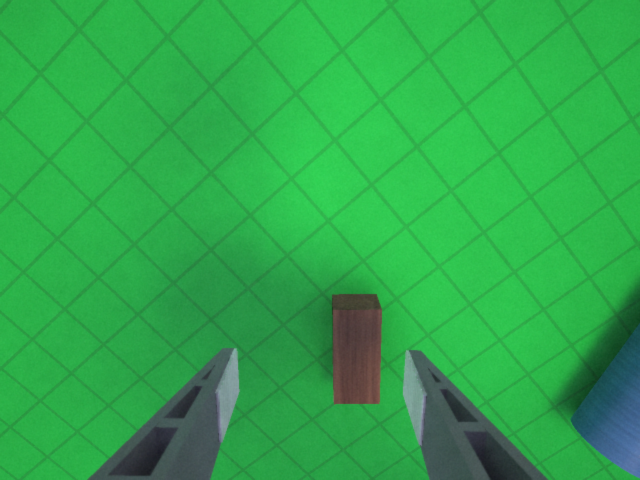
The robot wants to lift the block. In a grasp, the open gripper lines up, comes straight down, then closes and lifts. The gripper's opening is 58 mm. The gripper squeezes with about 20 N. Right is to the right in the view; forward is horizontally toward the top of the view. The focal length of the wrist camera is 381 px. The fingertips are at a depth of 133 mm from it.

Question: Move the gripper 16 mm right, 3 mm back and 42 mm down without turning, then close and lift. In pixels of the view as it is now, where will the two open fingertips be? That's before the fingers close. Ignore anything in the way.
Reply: (294, 323) and (421, 325)

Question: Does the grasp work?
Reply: Yes
